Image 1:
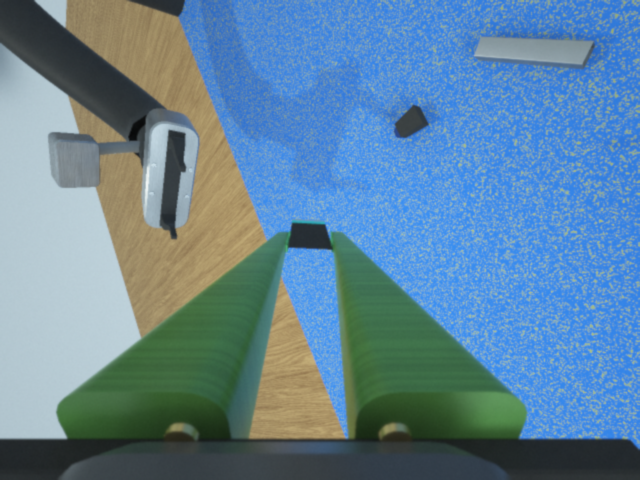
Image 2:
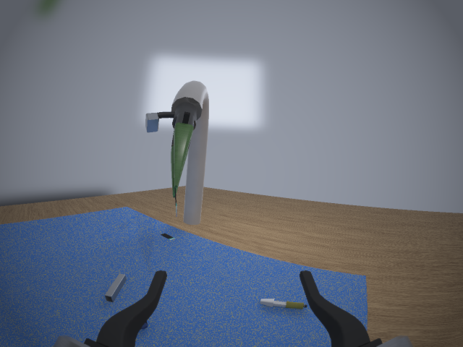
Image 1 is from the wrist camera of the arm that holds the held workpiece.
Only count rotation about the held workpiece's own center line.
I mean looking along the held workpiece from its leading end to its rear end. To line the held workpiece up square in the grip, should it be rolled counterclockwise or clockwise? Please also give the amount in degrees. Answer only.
clockwise, 4°
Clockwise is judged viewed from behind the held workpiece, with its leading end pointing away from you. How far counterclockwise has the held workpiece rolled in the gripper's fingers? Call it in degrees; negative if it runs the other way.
-4
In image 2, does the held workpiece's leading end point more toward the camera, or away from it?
toward
